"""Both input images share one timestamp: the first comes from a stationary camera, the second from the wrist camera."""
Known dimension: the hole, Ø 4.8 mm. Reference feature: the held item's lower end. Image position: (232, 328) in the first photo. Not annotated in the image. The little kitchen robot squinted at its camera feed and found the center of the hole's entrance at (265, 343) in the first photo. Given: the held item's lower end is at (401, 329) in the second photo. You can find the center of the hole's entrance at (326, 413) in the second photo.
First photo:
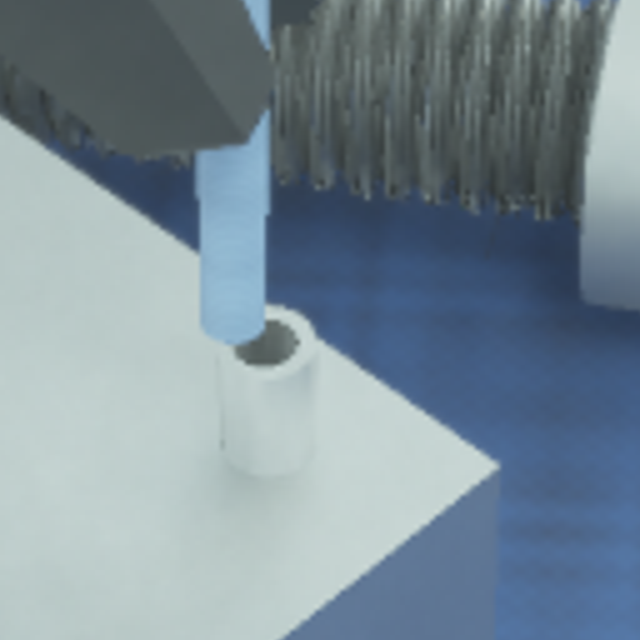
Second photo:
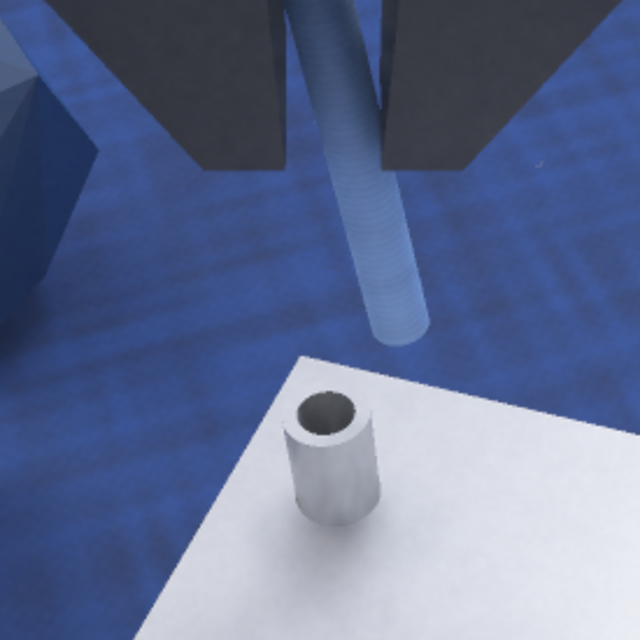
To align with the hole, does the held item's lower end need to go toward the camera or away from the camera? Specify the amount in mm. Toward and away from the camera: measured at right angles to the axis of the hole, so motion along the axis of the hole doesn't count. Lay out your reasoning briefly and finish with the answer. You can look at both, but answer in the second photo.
The second photo: tip at (401, 329), hole at (326, 413)
The first photo: tip at (232, 328), hole at (265, 343)
Let g be the gap along the axis, d the offset away from the second photo's camera, and s the offset to the right in the second photo
s ≈ 6.8 mm
In the second photo it looks 5.5 mm out along the axis: 0.68 g + 0.73 d - 0.03 s = 5.5
In the first photo it looks 1.1 mm out along the axis: 0.7 g - 0.24 d - 0.67 s = 1.1
Solving: g = 8.2 mm, d = 0.2 mm
=> toward, 0.2 mm
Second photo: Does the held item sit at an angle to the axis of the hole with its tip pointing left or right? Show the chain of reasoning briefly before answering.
Tip at (401, 329)
20 mm back along its center line: (350, 127)
If it were straight, that would be at (381, 124)
The difference has a component of 30.4 px left
At about 14.45 px/mm, that's 30.4 / 14.45 = 2.1 mm
Its back end leans asin(2.1 / 20) = 6° that way, so its tip points right
=> right
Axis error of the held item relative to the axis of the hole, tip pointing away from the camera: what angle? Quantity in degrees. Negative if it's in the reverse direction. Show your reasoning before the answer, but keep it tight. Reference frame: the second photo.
If it were straight, the held item would be seen about 46° from end-on
It's seen about 46° from end-on
Its back end leans 46 - 46 = 0°
=> 0
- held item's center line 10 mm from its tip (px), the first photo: (232, 210)
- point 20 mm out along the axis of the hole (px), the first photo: (254, 129)
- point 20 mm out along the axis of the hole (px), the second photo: (297, 226)
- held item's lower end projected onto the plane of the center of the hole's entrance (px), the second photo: (409, 401)
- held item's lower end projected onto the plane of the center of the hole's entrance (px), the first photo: (237, 411)
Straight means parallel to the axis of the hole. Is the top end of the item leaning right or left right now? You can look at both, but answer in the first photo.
Right
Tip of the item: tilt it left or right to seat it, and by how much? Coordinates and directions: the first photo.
Right by 3°
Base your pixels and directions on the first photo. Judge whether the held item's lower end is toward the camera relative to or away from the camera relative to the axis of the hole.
toward
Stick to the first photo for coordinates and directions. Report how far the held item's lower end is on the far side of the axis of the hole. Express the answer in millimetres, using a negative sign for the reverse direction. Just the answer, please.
-6.4
